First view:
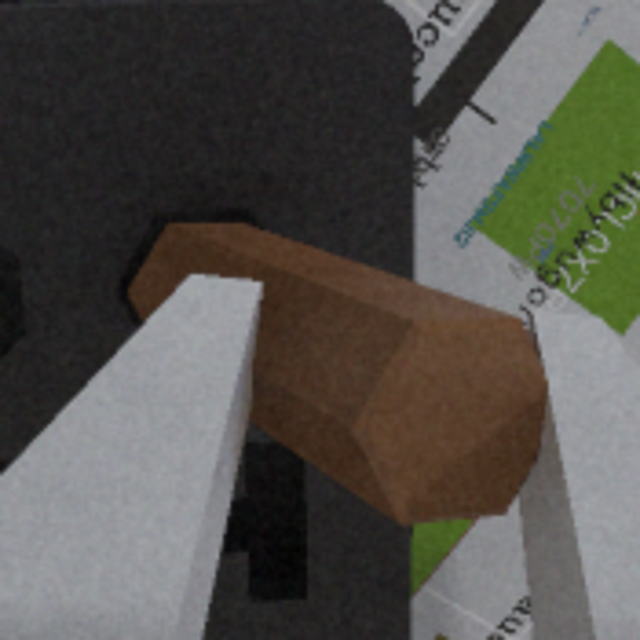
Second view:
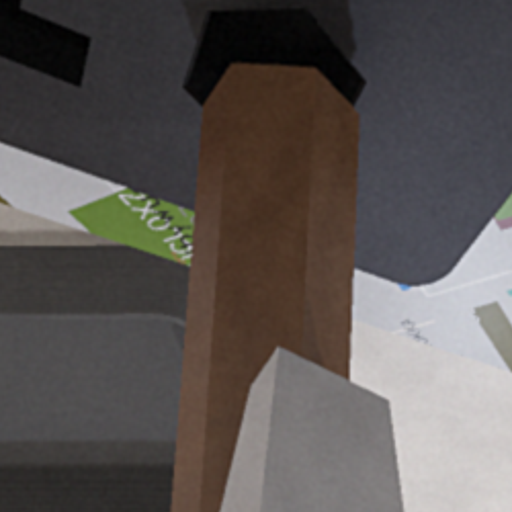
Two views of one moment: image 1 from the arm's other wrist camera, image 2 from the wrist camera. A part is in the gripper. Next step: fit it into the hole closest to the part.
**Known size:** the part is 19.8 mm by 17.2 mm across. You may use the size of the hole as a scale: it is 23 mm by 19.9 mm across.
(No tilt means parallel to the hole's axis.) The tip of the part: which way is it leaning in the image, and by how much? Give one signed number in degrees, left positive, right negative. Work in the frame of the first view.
16°

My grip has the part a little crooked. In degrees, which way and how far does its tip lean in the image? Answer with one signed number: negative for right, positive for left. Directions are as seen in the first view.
16°

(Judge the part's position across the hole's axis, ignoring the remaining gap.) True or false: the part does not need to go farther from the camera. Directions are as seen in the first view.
False

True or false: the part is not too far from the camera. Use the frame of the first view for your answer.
True

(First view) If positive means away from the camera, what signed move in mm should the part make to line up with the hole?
+1.3 mm

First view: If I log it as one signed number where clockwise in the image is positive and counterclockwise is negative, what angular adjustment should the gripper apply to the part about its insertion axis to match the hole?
-6°

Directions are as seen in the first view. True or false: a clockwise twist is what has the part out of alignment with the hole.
True

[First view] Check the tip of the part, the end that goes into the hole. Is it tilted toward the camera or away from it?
Away from it

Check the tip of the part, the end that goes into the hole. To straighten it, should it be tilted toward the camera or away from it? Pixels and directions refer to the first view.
Toward the camera

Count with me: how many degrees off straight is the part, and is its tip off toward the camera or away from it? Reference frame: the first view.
5 degrees, away from the camera.

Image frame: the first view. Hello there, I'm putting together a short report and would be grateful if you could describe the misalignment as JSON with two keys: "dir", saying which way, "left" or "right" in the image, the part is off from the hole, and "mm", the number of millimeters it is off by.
{"dir": "left", "mm": 0.7}

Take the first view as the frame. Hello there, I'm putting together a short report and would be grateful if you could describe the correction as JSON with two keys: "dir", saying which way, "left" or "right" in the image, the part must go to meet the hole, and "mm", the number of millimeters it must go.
{"dir": "right", "mm": 0.7}

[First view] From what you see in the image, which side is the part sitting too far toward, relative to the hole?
The left
